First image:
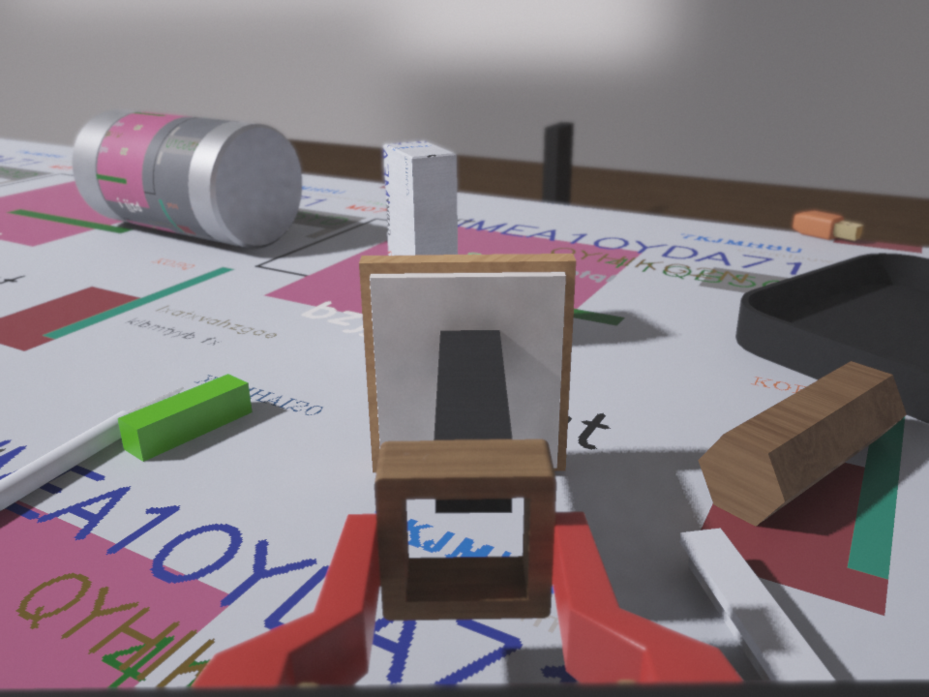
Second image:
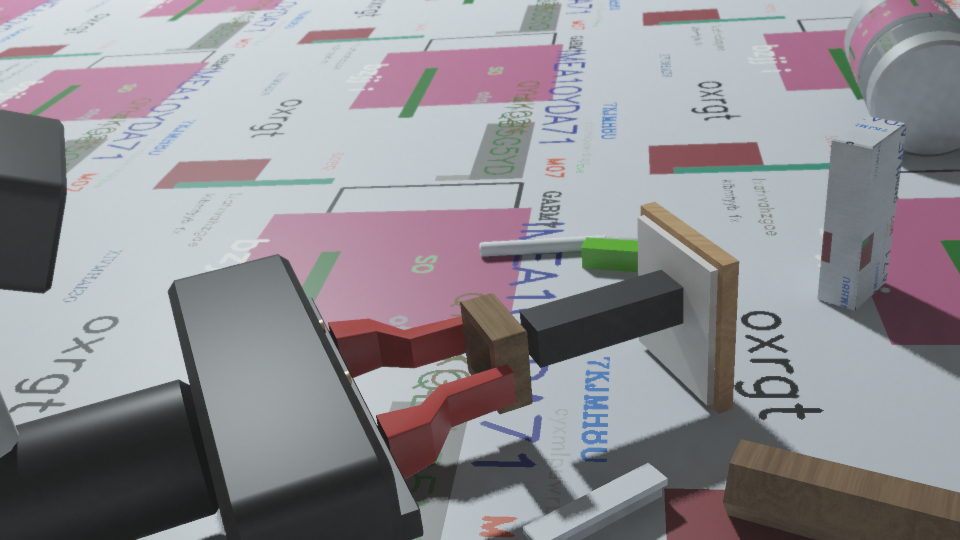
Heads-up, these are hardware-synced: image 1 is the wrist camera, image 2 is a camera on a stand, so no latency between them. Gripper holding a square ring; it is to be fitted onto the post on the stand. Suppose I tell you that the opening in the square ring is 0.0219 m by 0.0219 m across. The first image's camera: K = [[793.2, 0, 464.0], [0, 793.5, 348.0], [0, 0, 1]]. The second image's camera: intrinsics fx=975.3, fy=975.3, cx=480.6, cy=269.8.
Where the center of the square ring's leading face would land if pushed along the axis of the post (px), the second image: (528, 342)
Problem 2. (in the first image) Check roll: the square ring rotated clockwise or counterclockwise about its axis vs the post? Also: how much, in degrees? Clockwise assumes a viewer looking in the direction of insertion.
0 degrees
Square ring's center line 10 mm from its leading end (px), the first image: (466, 543)
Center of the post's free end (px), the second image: (529, 339)
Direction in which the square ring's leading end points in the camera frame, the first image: [-0.01, -0.41, 0.91]
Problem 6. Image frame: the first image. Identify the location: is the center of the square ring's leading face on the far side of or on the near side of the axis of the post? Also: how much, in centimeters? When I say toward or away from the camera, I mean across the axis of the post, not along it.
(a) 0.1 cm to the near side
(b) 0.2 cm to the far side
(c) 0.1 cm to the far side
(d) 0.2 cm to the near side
b
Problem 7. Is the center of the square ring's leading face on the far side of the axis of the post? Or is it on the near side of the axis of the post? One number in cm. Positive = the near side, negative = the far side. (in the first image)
-0.2
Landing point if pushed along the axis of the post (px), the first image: (465, 490)
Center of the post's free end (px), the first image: (473, 480)
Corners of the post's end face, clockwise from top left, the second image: (519, 310), (537, 331), (540, 368), (522, 346)
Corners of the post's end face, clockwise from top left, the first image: (433, 447), (513, 446), (512, 512), (435, 513)
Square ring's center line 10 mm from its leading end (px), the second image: (486, 355)
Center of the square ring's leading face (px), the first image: (465, 509)
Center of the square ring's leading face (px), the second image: (512, 347)
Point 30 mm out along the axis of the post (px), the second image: (449, 363)
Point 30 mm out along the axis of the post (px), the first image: (476, 585)
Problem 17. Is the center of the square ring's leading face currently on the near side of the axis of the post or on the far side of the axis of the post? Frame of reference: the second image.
Far side
